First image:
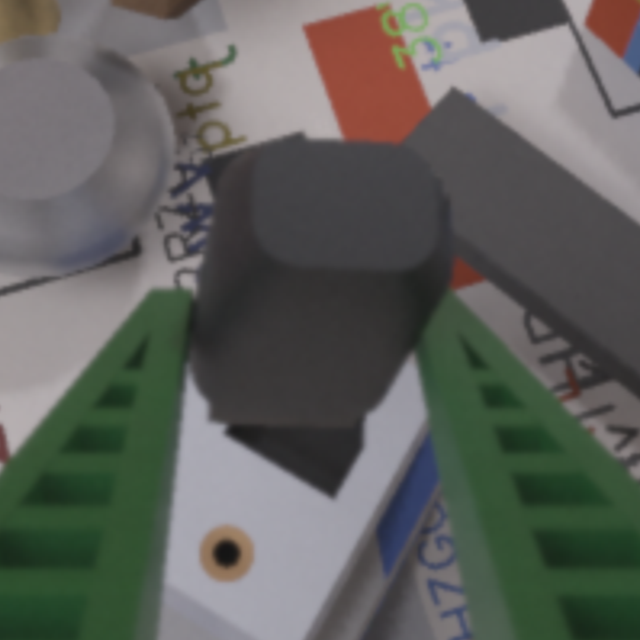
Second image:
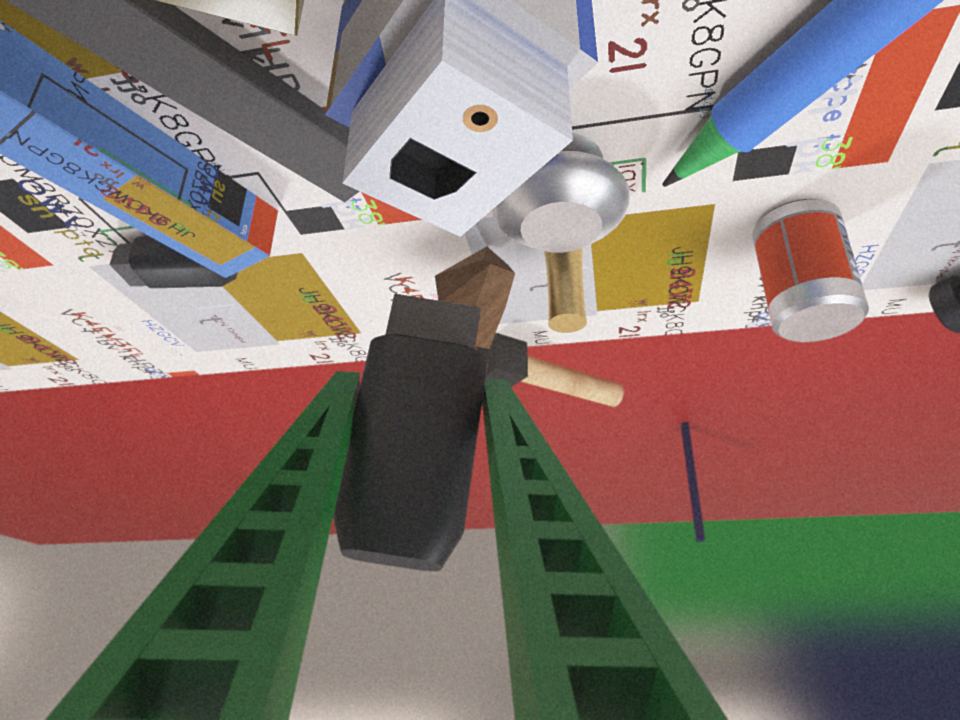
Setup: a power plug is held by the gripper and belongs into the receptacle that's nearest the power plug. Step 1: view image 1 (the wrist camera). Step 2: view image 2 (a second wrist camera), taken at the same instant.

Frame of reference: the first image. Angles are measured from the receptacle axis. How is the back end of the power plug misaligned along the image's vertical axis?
Tilted up
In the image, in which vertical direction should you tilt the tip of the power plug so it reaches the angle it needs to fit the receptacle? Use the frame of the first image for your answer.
Up
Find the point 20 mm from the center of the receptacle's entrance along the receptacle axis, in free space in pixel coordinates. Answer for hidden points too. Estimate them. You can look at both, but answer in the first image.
(305, 381)
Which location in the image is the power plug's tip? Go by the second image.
(436, 315)
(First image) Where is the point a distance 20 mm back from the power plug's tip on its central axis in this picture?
(304, 309)
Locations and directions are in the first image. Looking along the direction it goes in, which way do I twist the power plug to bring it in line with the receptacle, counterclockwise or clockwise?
Twist it 31° clockwise.
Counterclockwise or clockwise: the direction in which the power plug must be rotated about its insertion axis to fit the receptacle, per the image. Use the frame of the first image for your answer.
clockwise
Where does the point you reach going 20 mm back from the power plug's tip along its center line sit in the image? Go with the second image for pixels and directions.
(419, 410)
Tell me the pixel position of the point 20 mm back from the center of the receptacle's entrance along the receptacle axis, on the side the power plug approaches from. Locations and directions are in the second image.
(423, 244)
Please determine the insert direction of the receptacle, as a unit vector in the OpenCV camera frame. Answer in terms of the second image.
[0.01, -0.89, 0.45]
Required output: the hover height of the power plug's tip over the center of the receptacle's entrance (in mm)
41
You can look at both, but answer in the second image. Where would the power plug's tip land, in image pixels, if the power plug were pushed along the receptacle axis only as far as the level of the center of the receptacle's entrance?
(443, 158)
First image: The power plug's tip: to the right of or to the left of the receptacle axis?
left
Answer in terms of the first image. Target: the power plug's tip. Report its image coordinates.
(280, 372)
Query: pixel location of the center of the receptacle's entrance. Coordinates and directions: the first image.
(302, 423)
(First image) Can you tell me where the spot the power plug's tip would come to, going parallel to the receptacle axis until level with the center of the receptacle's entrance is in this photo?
(278, 460)
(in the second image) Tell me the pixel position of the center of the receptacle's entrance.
(427, 173)
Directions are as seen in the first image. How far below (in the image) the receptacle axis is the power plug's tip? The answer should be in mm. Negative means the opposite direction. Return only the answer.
5
